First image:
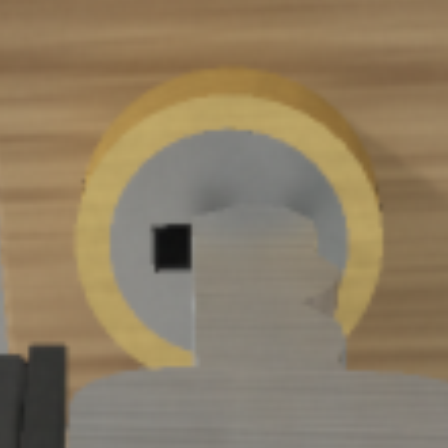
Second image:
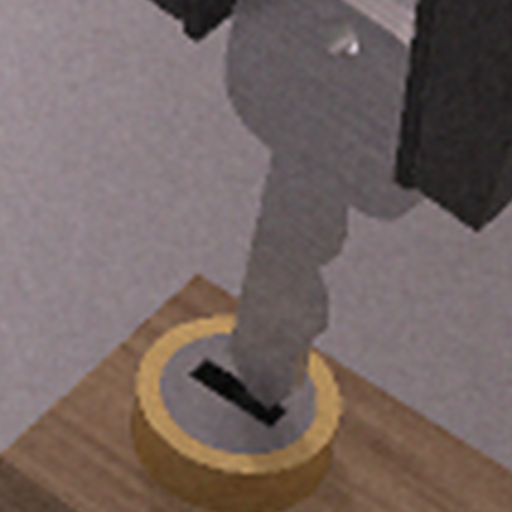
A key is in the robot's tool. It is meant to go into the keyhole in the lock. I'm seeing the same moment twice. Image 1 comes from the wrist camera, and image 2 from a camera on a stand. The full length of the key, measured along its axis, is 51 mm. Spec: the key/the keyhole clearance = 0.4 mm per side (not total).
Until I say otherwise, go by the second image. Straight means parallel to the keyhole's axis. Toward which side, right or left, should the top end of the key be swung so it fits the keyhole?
left

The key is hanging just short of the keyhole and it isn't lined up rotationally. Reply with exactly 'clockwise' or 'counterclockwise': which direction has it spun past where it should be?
clockwise

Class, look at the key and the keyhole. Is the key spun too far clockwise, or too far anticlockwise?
clockwise
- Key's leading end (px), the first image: (260, 221)
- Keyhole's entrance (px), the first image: (228, 245)
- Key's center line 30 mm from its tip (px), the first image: (279, 398)
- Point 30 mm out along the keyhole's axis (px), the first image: (221, 434)
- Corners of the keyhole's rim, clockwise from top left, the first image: (151, 225), (303, 218), (305, 265), (154, 271)
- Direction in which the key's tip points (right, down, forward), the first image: [0.03, -0.40, 0.91]
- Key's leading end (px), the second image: (265, 394)
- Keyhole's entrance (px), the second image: (238, 393)
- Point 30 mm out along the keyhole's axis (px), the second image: (276, 162)
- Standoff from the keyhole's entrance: 0 mm
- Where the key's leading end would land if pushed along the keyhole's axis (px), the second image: (265, 395)
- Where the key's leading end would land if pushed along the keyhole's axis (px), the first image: (260, 220)

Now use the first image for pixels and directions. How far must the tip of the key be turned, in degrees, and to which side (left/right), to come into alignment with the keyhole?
2 degrees, right
